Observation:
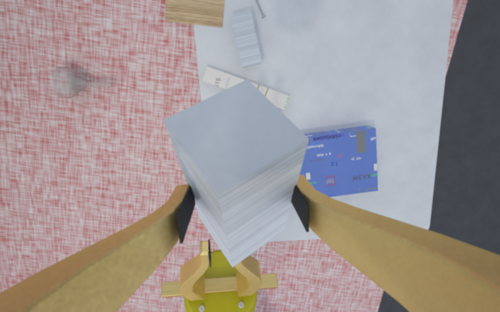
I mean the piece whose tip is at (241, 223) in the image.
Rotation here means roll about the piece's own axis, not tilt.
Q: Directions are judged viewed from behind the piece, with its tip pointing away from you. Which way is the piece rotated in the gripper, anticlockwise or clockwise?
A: anticlockwise

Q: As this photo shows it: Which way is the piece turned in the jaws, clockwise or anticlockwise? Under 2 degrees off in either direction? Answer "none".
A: anticlockwise

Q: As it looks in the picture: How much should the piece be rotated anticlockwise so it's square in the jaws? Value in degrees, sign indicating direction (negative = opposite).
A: -30
